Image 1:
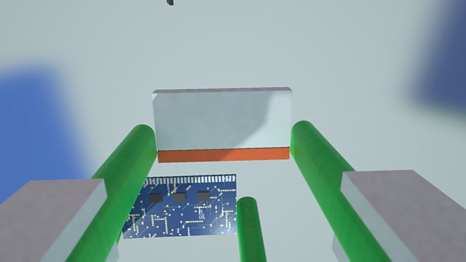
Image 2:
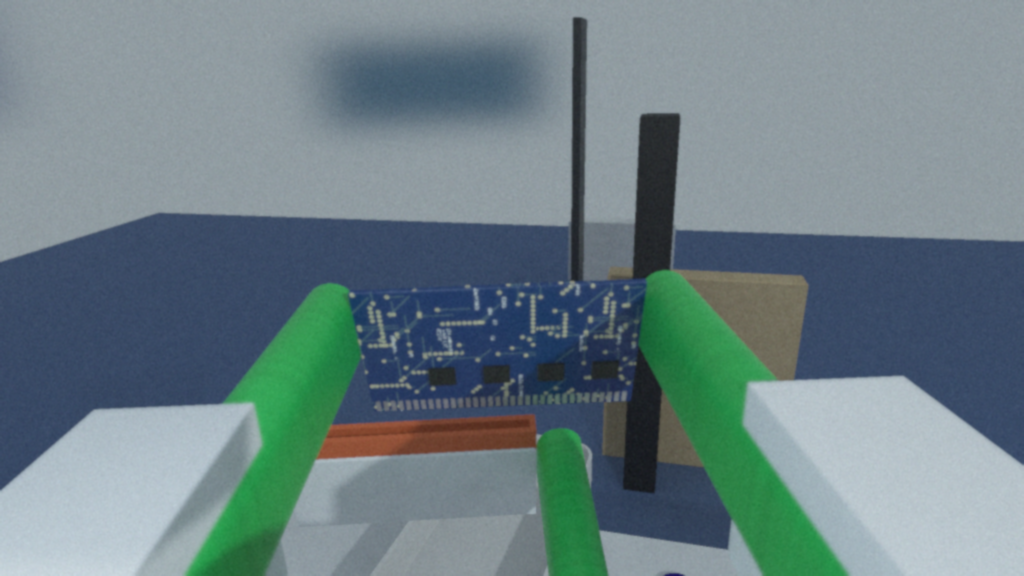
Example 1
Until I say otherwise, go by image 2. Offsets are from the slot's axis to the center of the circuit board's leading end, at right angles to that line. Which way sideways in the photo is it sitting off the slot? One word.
right
